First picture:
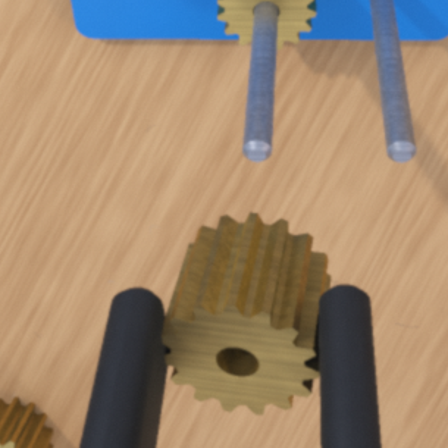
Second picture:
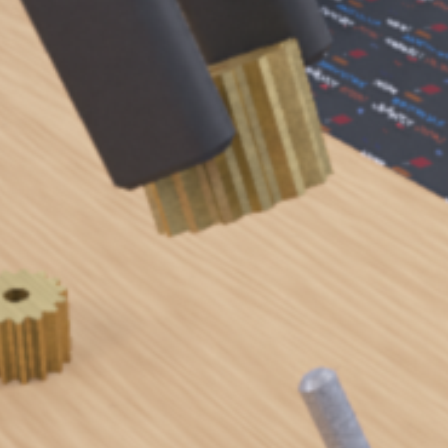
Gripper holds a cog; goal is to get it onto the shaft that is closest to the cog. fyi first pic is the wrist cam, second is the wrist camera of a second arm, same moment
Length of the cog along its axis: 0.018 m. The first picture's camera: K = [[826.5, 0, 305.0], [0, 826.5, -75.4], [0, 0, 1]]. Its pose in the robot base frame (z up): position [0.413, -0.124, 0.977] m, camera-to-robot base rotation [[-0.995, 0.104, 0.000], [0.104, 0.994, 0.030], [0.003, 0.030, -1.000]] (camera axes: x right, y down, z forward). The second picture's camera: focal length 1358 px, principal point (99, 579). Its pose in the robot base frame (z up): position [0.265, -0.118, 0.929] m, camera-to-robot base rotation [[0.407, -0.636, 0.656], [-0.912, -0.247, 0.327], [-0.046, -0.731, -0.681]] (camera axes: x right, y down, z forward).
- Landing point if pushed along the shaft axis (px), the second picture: (326, 376)
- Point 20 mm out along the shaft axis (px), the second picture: (256, 253)
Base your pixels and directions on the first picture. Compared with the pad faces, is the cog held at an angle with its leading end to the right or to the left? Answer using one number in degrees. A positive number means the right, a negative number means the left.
7
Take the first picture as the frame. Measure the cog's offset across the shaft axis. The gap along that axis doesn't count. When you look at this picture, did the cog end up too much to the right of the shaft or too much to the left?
right
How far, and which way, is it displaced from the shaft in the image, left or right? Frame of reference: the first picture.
2 mm right
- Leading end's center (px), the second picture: (244, 203)
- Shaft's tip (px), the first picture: (256, 155)
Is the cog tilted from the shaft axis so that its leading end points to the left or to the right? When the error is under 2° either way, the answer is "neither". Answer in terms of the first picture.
Right
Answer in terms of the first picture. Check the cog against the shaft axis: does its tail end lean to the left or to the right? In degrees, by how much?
8° left
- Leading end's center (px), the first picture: (258, 266)
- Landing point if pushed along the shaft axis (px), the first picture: (265, 144)
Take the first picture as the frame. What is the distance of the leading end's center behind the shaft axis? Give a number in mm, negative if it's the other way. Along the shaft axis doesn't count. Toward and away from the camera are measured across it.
-3
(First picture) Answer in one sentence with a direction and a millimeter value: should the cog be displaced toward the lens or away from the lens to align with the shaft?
It should be displaced 3 mm away from the lens.
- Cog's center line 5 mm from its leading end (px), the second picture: (233, 167)
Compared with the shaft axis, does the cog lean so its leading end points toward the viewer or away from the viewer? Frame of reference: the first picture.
Away
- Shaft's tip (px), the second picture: (313, 373)
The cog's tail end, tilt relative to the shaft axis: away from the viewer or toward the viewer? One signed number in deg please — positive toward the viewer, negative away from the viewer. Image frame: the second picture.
-4
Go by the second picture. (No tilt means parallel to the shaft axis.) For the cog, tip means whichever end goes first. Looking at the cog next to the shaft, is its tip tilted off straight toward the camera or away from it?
Its tip is tilted off toward the camera.
